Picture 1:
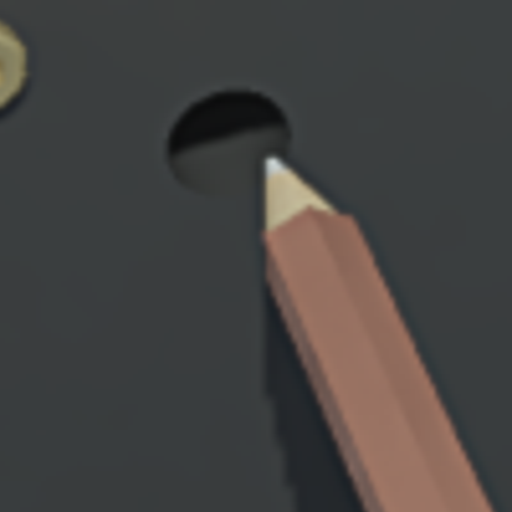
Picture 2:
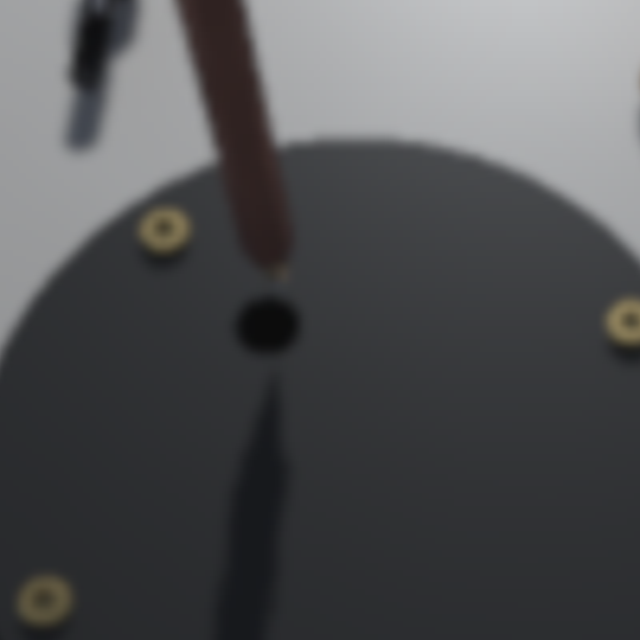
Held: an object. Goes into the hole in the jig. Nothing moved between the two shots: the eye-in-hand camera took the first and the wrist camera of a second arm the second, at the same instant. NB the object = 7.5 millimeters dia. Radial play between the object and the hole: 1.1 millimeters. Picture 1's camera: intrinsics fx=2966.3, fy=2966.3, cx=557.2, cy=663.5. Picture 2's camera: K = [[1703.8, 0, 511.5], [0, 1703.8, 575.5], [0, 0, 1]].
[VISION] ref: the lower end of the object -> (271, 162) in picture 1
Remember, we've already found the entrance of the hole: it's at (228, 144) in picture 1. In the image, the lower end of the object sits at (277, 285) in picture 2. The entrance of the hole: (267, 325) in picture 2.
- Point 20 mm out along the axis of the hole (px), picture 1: (296, 301)
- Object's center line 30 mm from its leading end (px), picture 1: (385, 416)
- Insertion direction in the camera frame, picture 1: [-0.32, -0.68, 0.66]
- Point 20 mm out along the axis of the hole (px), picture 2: (249, 255)
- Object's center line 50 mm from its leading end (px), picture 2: (225, 65)
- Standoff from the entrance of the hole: 7 mm
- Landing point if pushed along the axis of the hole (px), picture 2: (283, 310)
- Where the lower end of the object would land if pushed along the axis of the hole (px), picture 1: (247, 108)
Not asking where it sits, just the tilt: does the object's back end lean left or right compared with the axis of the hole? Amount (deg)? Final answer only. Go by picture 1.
0°
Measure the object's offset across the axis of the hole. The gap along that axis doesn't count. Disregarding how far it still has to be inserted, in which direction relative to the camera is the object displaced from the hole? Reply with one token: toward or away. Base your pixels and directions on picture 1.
toward
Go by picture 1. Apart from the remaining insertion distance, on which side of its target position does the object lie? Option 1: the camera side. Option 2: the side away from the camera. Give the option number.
1
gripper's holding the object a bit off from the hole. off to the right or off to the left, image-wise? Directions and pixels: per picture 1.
to the right
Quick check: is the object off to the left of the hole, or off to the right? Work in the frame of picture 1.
It's off to the right.
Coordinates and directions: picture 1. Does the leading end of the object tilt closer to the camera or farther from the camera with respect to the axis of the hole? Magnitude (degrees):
0°
